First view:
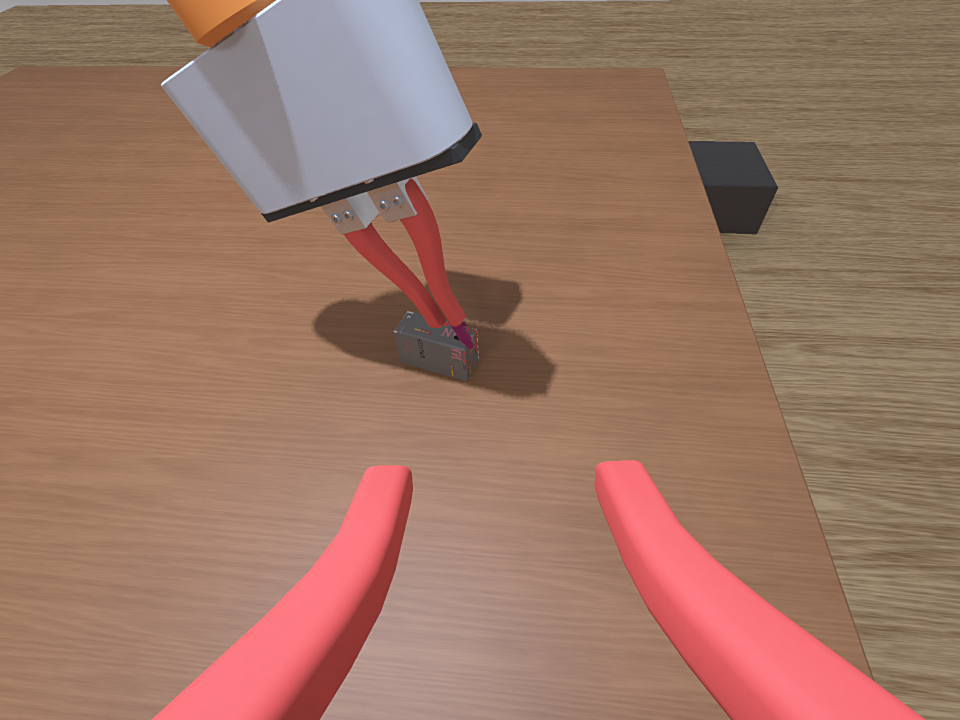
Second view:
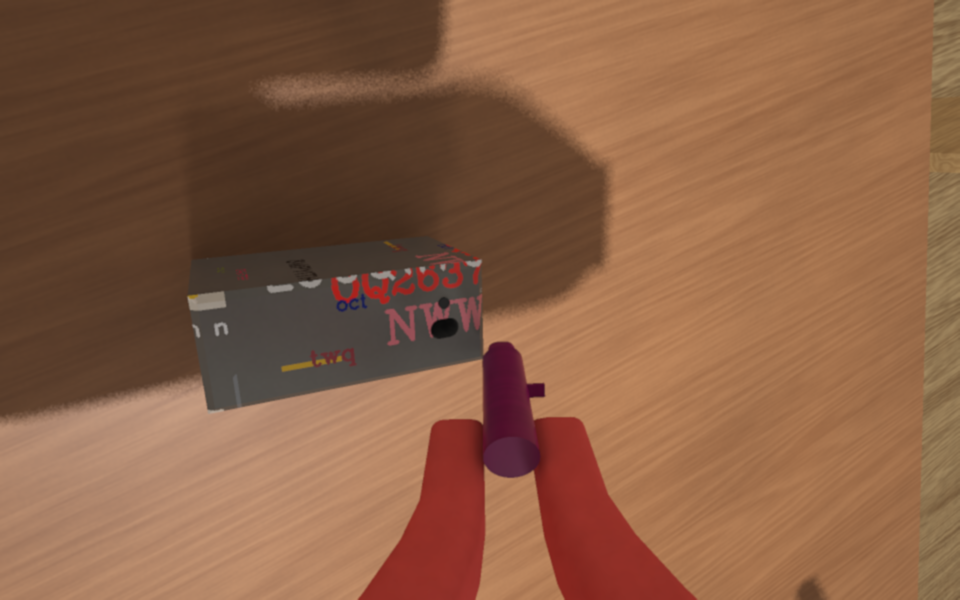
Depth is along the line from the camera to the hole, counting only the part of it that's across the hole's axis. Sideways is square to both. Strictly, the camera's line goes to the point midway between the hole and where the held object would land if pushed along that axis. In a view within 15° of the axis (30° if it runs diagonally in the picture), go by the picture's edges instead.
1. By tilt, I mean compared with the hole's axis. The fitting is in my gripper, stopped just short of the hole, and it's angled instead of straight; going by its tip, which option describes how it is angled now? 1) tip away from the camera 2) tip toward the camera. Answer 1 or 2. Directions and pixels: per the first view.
2
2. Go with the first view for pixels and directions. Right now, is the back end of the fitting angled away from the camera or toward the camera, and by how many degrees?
Away from the camera, 11 degrees
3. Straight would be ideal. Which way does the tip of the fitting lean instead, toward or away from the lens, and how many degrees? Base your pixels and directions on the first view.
Toward the lens, 11°
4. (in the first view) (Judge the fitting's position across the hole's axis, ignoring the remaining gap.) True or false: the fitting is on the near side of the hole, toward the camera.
True
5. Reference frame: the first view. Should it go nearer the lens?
No
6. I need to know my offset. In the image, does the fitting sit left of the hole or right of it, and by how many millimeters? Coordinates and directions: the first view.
Right of it, 7 mm
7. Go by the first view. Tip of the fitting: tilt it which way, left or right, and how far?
22° to the left
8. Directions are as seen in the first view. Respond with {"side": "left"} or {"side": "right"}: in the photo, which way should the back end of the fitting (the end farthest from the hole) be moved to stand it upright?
{"side": "right"}
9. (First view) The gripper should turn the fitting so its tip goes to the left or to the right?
So the tip goes to the left.
